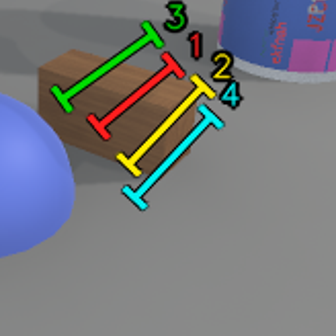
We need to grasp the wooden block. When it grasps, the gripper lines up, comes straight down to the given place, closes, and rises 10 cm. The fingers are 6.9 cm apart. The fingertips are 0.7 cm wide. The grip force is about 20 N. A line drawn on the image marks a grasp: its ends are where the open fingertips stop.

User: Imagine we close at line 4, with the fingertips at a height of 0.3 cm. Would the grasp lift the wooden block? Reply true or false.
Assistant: true
